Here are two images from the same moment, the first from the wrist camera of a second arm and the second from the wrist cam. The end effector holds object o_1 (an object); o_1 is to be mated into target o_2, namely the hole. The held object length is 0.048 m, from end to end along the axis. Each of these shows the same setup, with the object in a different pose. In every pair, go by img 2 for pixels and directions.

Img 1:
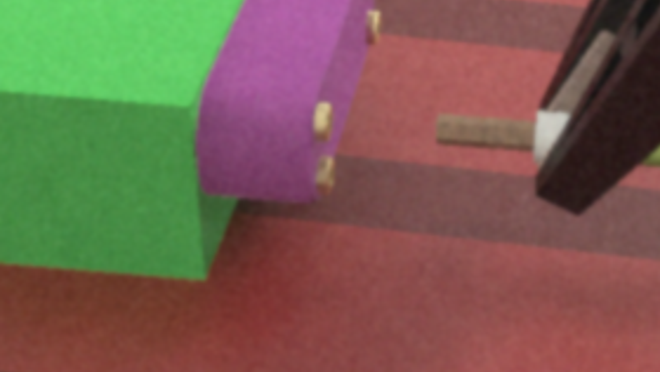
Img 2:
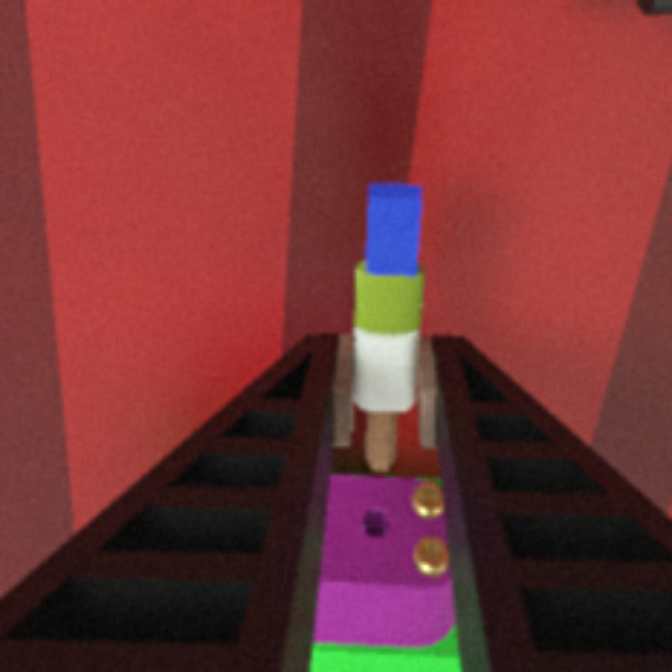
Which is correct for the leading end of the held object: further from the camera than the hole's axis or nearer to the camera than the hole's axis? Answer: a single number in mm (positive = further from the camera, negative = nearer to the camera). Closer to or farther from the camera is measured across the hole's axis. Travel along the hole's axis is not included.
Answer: 0.0

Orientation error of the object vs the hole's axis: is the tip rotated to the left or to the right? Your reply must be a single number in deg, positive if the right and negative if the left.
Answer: 0

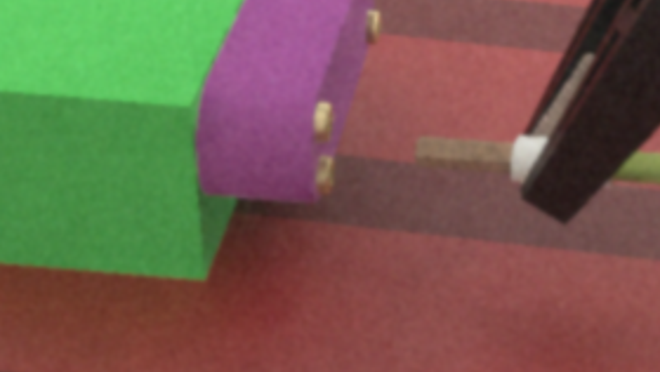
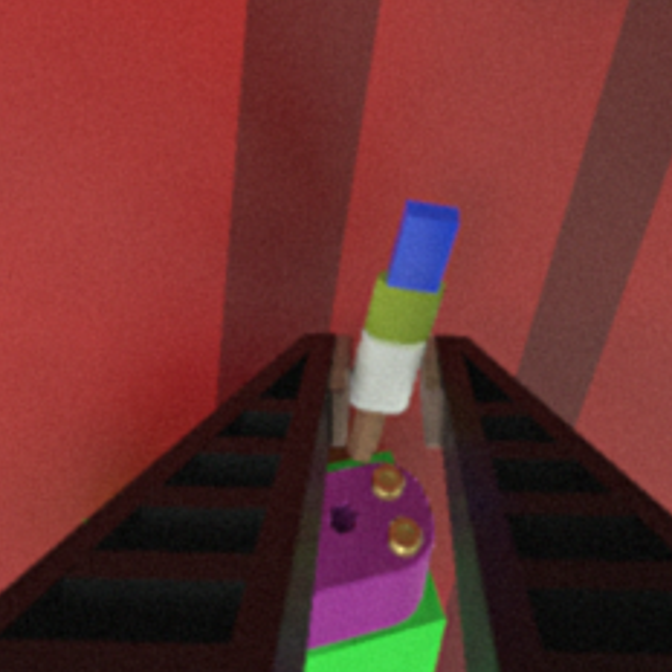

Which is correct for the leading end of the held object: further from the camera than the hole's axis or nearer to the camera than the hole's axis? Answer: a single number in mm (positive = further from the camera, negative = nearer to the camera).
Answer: 2.9

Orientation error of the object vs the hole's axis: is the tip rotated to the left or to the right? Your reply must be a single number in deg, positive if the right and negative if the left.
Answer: -6

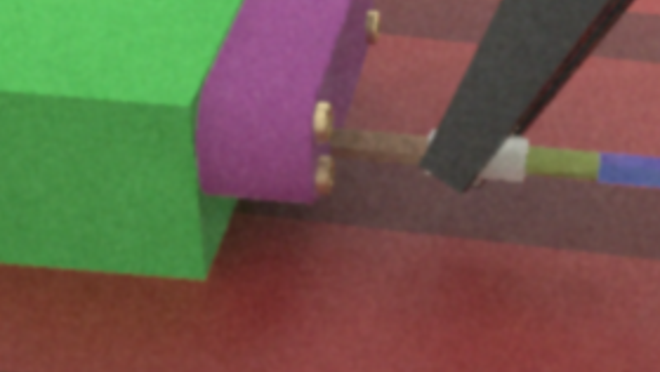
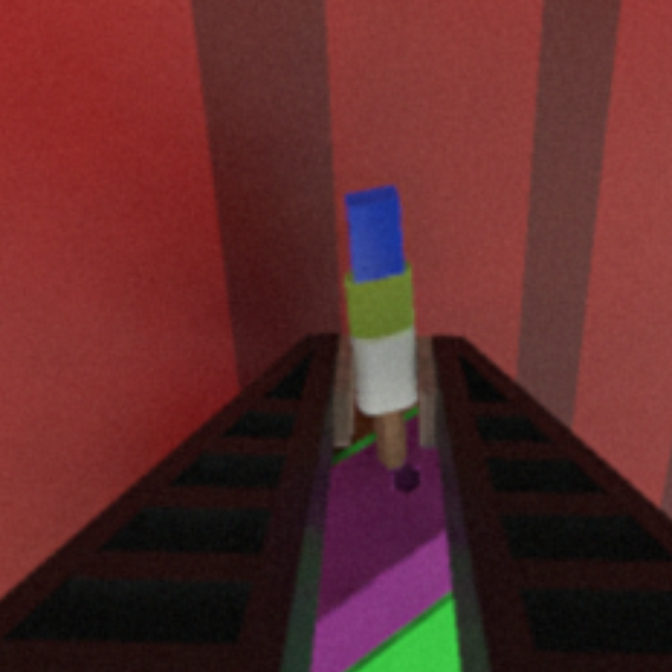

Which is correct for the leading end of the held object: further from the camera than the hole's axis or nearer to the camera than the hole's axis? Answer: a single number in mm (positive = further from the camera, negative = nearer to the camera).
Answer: 3.1

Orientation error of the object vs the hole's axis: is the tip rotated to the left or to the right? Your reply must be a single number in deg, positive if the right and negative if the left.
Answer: 0

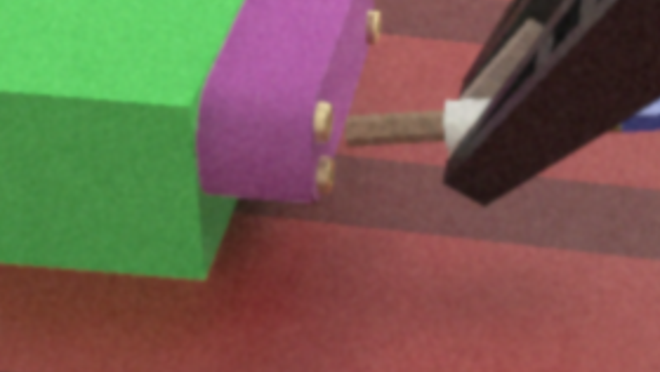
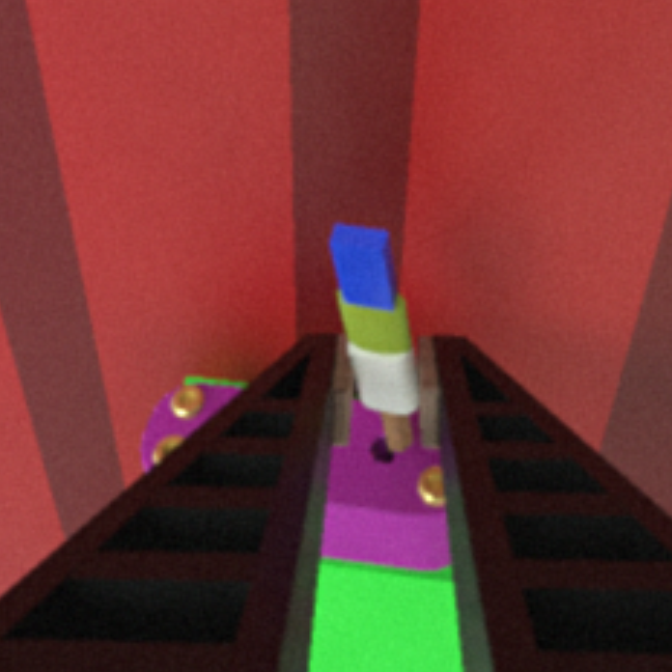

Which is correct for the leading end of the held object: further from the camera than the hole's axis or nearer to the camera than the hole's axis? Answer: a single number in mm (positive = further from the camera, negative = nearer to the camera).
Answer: -0.1

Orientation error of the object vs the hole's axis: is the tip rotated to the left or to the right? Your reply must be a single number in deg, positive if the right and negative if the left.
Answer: 6
